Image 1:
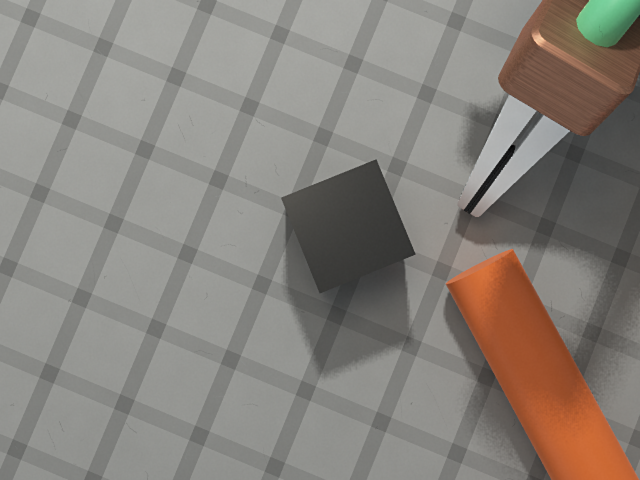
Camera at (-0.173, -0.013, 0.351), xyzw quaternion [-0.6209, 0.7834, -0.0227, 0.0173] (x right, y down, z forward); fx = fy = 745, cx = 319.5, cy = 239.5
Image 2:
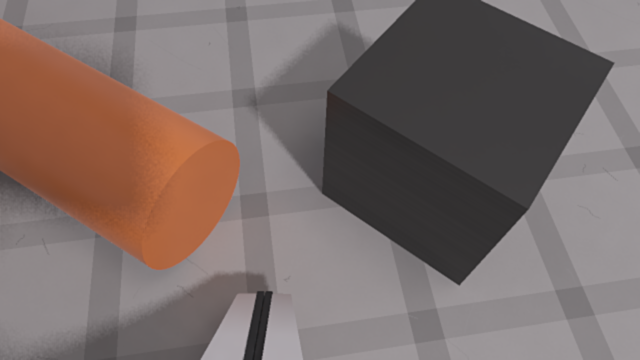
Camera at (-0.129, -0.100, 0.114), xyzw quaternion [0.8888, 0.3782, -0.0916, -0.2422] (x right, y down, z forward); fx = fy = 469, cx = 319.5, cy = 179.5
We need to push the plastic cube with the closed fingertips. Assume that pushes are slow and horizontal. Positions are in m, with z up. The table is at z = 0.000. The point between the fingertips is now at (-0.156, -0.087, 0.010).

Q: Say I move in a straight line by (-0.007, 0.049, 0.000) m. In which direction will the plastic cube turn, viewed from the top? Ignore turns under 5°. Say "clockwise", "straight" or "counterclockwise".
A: clockwise

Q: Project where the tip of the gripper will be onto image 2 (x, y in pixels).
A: (389, 158)

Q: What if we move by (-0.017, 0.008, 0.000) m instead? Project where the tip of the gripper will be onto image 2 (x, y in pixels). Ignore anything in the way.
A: (246, 232)

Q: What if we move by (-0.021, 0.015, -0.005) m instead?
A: (258, 213)
